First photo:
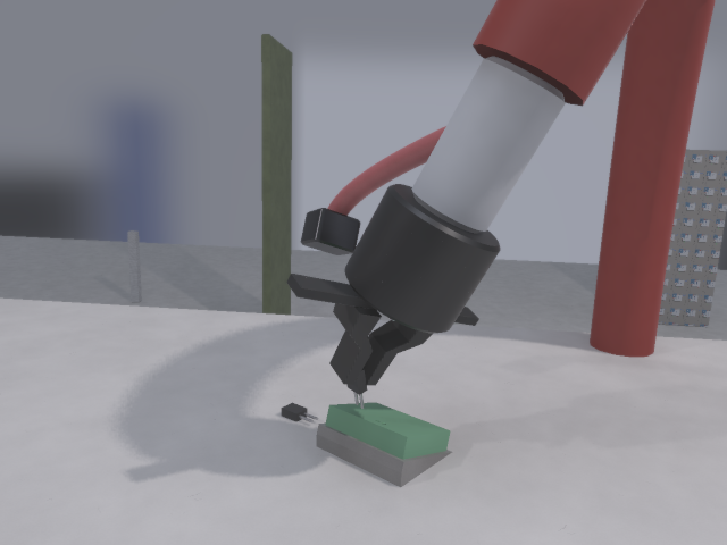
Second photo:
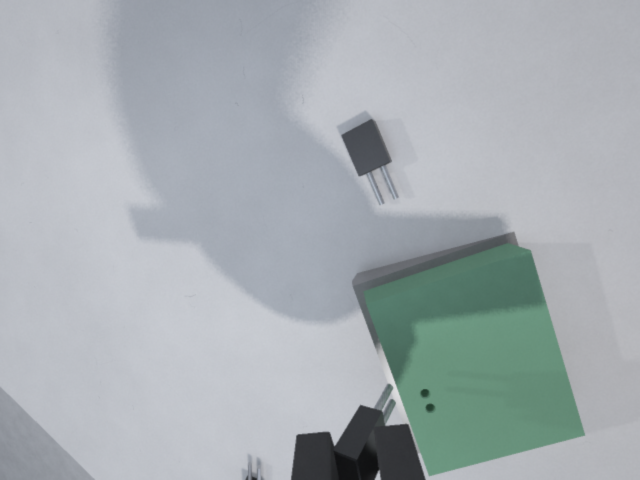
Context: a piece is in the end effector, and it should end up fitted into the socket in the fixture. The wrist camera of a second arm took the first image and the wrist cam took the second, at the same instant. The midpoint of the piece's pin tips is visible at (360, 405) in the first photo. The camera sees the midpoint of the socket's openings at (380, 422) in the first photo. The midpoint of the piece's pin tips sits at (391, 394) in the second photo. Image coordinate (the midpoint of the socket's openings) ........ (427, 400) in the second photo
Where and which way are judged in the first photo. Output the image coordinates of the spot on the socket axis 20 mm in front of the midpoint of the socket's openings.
(387, 388)
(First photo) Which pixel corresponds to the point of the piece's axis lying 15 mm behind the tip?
(356, 384)
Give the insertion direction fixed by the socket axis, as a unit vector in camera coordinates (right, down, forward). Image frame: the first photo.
[-0.21, 0.98, -0.01]
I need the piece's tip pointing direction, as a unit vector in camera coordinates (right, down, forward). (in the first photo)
[0.13, 0.91, 0.38]
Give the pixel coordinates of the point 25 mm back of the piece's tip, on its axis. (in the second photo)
(351, 470)
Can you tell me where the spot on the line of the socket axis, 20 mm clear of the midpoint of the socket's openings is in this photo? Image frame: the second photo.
(449, 453)
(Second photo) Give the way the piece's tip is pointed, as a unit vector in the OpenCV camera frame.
[0.53, -0.30, 0.79]
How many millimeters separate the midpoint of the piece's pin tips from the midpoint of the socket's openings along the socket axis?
7 mm
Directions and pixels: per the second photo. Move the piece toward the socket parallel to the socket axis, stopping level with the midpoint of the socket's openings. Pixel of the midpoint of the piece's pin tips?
(387, 379)
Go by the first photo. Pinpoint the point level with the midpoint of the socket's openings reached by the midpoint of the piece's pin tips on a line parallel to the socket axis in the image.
(357, 417)
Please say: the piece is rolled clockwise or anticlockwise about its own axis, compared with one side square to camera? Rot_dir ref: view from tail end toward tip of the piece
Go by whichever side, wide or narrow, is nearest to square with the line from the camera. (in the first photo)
Anticlockwise
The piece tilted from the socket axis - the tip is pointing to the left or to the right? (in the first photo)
Right
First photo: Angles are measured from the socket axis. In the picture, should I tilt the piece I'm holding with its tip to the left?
Yes
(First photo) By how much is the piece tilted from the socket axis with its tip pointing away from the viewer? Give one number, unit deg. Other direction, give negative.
+26
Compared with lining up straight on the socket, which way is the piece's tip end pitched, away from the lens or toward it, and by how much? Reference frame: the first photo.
Away from the lens, 26°
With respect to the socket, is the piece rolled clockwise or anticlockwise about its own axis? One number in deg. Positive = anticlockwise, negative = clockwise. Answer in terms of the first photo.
-11
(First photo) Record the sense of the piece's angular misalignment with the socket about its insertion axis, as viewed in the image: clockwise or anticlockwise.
clockwise
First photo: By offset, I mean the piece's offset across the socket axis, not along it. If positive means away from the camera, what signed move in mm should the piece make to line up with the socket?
+2 mm
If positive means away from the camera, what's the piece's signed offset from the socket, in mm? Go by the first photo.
-2 mm
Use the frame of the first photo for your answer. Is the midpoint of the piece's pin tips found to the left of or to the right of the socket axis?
Left
